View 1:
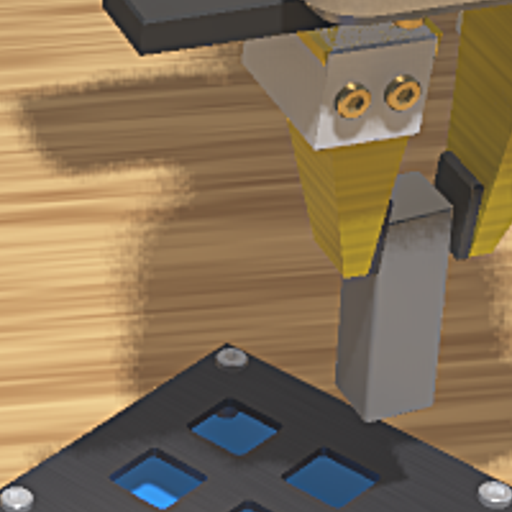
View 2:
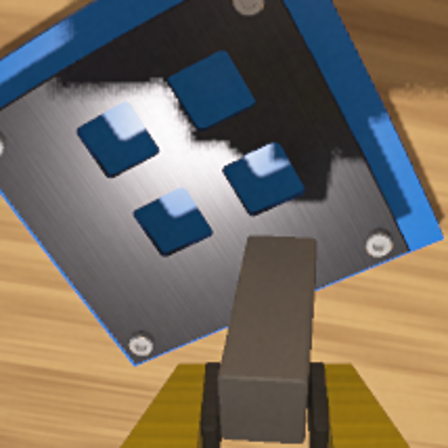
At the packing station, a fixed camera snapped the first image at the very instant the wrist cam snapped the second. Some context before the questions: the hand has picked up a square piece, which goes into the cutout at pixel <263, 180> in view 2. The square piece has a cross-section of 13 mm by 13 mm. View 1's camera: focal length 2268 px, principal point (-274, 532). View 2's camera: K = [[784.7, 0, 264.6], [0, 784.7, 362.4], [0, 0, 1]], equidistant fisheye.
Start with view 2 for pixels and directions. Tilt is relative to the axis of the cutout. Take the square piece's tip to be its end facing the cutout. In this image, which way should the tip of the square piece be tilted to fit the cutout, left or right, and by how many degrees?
Left, 4 degrees
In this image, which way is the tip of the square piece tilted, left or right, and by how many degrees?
Right, 4 degrees
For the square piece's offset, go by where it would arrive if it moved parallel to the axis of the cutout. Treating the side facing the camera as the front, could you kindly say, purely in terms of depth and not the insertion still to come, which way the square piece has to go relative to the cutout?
Toward the front
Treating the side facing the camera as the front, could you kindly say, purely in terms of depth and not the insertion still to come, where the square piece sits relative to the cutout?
Behind it
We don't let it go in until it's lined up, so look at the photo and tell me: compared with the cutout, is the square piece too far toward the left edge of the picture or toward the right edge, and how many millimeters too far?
Toward the right edge, 4.0 mm
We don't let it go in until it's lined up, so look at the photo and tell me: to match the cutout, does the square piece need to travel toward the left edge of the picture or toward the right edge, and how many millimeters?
Toward the left edge, 4.0 mm
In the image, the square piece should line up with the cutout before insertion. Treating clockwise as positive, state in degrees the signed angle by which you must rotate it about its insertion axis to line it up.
-28°
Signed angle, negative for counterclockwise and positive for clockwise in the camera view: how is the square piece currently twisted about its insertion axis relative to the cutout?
28°
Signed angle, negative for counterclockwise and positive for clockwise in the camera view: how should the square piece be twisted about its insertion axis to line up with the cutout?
-28°
